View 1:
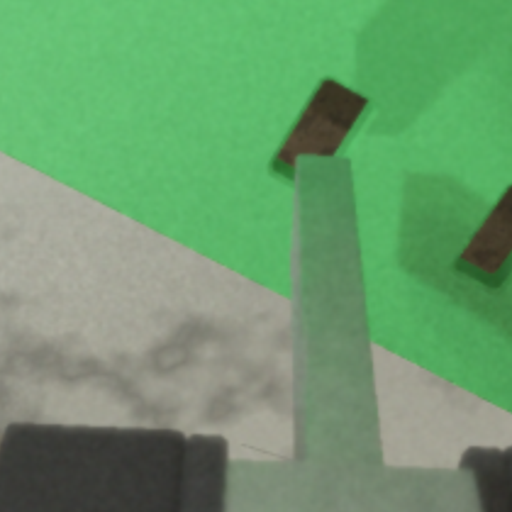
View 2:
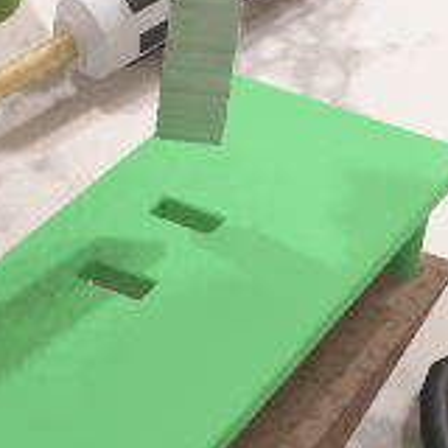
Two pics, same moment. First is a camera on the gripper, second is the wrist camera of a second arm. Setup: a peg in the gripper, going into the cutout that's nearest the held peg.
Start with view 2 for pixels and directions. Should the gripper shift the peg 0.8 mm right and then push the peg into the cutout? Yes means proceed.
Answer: No. Turn the peg 27 degrees clockwise, as seen from its back end. Then make that move, and push it straight in.
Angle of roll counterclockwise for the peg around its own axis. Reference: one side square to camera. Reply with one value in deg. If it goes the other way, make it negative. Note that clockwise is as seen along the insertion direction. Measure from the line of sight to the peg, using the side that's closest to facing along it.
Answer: +2
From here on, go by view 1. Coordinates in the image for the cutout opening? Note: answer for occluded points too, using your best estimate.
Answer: (322, 138)
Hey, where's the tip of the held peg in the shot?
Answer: (319, 208)
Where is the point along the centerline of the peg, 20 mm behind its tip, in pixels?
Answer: (327, 326)
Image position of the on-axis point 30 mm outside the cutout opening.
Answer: (323, 306)
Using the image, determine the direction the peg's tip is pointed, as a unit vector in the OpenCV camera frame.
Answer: [-0.04, -0.53, 0.85]
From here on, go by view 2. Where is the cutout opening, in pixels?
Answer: (186, 214)
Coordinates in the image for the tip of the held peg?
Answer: (188, 135)
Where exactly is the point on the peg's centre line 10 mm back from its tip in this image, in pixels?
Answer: (197, 68)
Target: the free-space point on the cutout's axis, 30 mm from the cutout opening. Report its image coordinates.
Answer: (206, 13)
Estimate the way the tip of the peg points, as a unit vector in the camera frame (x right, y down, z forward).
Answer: [-0.09, 0.70, 0.71]
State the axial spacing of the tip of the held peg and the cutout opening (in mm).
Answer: 12.4
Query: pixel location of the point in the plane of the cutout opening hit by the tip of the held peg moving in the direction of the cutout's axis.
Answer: (180, 213)
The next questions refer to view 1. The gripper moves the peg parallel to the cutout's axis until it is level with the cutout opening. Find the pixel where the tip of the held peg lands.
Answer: (319, 146)
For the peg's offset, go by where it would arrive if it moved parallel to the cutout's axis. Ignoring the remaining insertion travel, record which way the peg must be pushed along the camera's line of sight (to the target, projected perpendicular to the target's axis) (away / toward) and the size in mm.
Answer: Toward, 0.7 mm
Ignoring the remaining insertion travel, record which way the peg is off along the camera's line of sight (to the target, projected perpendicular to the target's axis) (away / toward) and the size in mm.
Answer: Away, 0.7 mm
